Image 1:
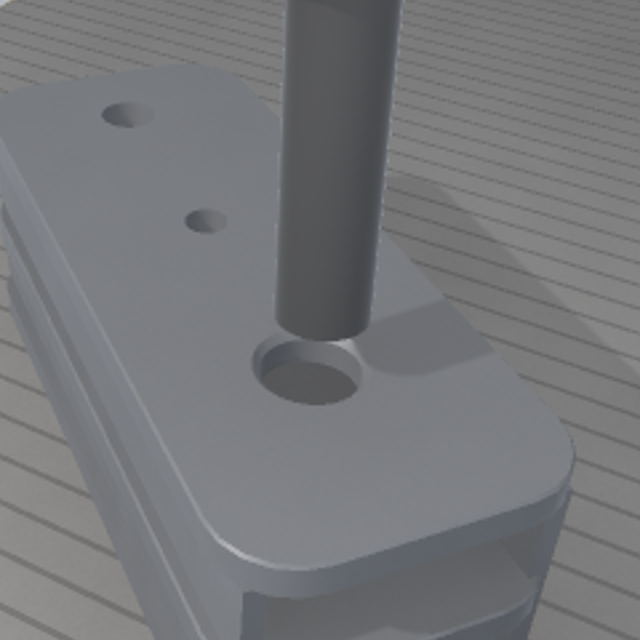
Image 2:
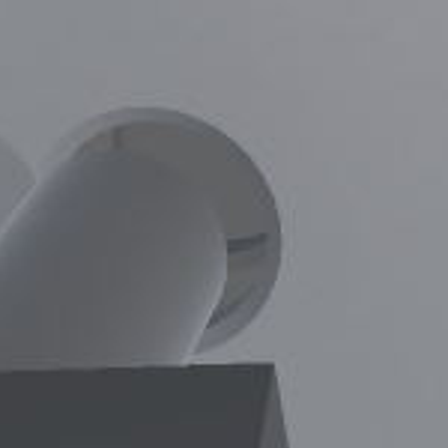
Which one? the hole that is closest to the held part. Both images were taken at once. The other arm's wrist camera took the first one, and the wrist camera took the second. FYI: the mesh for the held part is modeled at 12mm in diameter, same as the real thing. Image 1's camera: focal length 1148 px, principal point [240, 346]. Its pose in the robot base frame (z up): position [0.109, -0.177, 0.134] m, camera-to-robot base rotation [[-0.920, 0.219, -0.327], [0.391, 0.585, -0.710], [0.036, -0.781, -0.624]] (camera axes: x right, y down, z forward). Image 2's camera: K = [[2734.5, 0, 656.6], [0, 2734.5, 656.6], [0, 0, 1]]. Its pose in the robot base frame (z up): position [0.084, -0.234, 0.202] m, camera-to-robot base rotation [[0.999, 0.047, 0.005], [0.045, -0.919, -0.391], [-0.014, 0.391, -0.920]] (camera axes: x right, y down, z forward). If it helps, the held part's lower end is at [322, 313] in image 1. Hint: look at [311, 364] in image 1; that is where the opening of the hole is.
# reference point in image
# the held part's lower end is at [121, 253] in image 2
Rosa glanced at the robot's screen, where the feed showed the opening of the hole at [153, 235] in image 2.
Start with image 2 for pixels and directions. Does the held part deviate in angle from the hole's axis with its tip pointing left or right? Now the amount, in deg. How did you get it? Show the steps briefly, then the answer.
Tip at [121, 253]
10 mm back along its center line: [85, 310]
If it were straight, that would be at [85, 301]
The difference has a component of 0.1 px left
At about 18.66 px/mm, that's 0.1 / 18.66 = 0.0 mm
Its tail end leans asin(0.0 / 10) = 0° that way
Answer: 0°

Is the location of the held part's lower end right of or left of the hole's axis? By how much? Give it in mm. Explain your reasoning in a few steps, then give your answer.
Tip at [121, 253], hole at [153, 235]
Gap along the axis ≈ 9.2 mm
Pushed straight in, it lands at [151, 214]
Its miss has a component of 0.4 px left
Scale that way ≈ 16.64 px/mm
Offset = 0.4 / 16.64 = 0.0 mm
Answer: 0.0 mm

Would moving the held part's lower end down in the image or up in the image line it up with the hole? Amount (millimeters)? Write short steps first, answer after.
Tip at [121, 253], hole at [153, 235]
Gap along the axis ≈ 9.2 mm
Pushed straight in, it lands at [151, 214]
Its miss has a component of 21.2 px up in the image
Scale that way ≈ 16.43 px/mm
Offset = 21.2 / 16.43 = 1.3 mm
Answer: 1.3 mm down
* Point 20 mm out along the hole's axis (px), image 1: [324, 233]
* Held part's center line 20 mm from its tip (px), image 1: [332, 165]
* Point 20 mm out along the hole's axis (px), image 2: [84, 328]
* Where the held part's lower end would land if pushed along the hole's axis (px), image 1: [316, 370]
